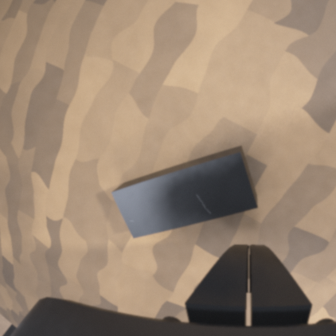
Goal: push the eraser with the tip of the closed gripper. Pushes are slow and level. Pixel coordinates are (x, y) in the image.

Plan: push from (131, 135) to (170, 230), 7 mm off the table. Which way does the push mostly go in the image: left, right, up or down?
down

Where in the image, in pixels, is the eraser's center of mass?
(183, 194)

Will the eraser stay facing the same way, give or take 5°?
No.
